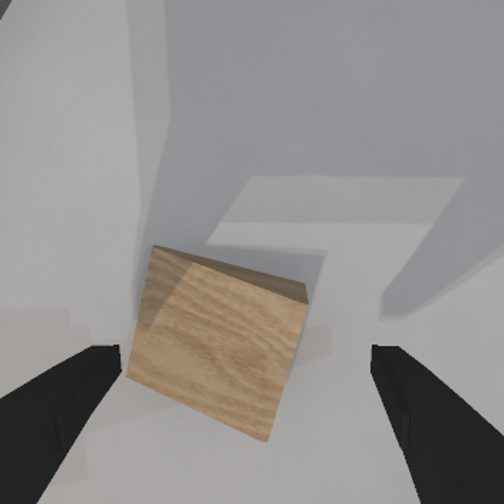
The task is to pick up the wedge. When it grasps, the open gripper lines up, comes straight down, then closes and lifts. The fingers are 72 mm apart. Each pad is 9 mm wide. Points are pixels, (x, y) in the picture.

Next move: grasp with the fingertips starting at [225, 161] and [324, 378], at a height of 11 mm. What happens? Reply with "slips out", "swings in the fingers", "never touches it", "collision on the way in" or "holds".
slips out
